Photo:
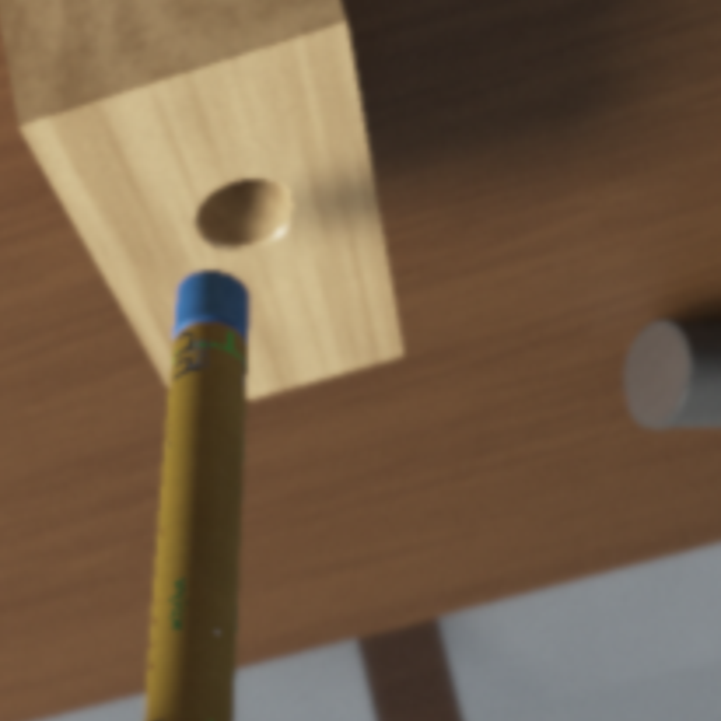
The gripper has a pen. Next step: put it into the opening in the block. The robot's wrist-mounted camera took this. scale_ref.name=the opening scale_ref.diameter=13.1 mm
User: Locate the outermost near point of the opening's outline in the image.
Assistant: [238, 182]

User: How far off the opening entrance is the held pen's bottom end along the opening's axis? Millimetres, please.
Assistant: 12.5 mm

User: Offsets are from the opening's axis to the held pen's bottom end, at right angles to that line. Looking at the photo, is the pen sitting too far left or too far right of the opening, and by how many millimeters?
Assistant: Too far left, 6.4 mm

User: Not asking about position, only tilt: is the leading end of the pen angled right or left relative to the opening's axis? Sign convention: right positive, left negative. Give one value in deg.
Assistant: 11

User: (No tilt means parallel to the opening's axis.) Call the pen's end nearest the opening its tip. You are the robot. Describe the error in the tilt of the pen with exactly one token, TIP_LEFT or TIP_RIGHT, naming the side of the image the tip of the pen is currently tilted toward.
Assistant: TIP_RIGHT

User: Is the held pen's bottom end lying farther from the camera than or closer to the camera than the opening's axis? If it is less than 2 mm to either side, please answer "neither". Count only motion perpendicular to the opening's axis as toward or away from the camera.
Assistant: Closer

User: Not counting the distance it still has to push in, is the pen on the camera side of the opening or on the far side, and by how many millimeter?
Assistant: On the camera side, 2.8 mm.

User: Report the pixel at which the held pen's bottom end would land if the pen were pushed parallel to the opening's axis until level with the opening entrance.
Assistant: [196, 213]

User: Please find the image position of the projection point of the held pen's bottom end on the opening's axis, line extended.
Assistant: [263, 294]

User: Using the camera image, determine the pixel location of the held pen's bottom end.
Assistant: [214, 292]

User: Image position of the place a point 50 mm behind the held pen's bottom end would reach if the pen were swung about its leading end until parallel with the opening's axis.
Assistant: [291, 645]

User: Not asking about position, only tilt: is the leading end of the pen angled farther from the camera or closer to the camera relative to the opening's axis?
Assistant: Farther

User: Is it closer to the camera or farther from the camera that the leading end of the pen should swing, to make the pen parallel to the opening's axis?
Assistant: Closer

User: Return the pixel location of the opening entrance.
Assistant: [245, 216]

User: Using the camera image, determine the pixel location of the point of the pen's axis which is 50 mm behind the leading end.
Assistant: [194, 622]

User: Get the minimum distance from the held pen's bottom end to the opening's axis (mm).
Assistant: 7.0 mm
